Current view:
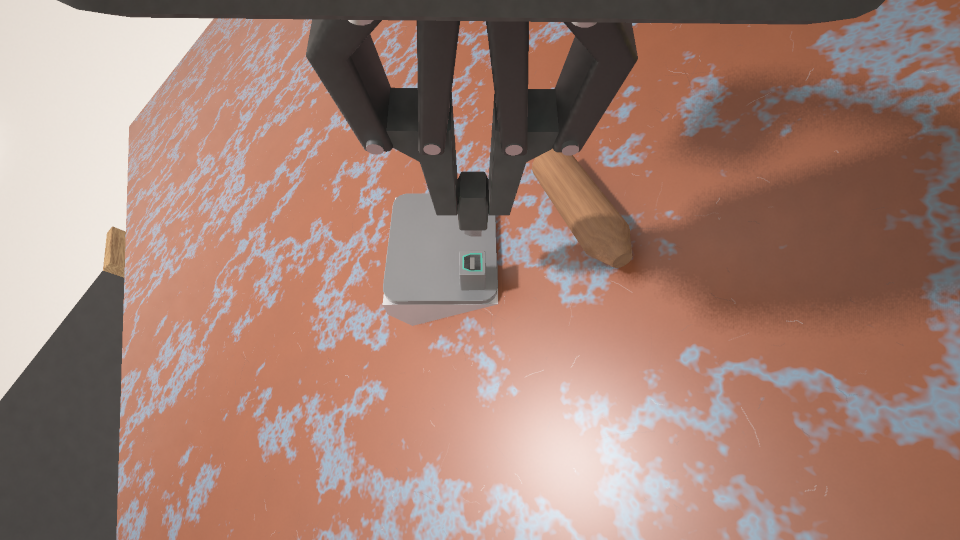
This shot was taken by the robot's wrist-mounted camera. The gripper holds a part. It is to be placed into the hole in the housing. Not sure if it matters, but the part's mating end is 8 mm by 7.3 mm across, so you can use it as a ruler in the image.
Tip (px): (473, 228)
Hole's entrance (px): (472, 262)
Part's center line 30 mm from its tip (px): (473, 193)
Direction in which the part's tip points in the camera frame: [-0.02, 0.33, 0.94]
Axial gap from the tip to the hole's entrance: 21.9 mm
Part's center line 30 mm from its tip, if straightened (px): (472, 182)
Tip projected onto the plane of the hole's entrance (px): (473, 254)
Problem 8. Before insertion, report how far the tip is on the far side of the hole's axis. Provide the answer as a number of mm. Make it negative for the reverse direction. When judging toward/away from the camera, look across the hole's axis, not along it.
4.5
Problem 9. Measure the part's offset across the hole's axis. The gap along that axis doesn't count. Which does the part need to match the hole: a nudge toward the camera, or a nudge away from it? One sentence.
It needs a nudge toward the camera.
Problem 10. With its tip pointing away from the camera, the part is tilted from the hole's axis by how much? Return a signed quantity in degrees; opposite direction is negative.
10
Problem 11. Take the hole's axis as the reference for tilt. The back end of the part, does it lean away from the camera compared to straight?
No
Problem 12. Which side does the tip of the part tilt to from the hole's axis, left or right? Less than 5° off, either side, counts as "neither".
neither
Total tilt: 10°
